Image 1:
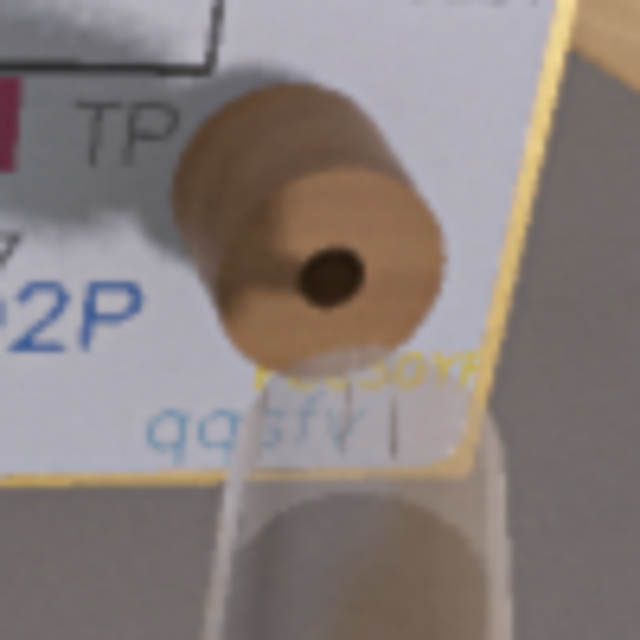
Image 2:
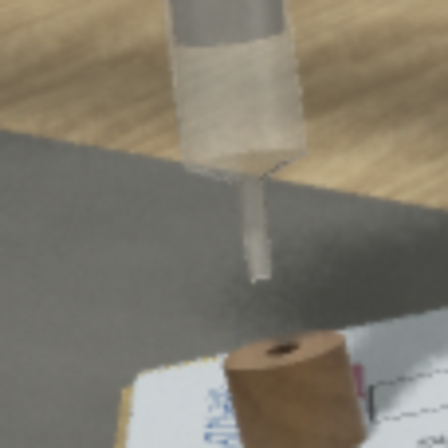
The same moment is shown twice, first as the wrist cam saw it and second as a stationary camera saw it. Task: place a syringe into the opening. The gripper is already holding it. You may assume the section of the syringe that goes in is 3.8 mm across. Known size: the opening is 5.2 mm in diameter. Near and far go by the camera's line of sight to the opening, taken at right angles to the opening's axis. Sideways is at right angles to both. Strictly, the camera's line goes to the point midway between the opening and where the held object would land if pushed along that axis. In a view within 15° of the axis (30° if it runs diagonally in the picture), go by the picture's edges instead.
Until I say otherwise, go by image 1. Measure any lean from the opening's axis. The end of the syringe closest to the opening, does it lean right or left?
It leans right.
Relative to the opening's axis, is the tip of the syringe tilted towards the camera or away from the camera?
away
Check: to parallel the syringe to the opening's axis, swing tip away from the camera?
no
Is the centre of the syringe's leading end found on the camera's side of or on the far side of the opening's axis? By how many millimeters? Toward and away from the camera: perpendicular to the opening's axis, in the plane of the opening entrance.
1 mm to the far side
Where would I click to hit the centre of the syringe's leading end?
[372, 362]
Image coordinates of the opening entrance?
[331, 278]
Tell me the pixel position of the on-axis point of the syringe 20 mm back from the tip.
[364, 497]
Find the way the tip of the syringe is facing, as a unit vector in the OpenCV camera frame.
[0.10, -0.47, 0.88]
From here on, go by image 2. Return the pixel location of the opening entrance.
[283, 349]
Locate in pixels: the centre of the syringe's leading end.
[260, 278]
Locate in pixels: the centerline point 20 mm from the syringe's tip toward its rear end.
[242, 135]
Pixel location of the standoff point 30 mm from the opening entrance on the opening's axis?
[234, 142]
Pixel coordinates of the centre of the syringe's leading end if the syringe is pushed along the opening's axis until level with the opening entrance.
[277, 351]
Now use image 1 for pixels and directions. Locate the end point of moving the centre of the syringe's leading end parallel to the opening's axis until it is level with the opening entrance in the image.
[331, 287]
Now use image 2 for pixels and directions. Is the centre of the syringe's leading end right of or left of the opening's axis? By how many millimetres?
1 mm left
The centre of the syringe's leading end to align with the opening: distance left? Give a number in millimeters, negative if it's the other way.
-1
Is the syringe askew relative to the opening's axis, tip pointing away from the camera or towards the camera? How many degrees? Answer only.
18.5 degrees towards
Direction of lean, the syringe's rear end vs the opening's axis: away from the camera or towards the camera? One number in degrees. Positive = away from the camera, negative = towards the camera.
18.5
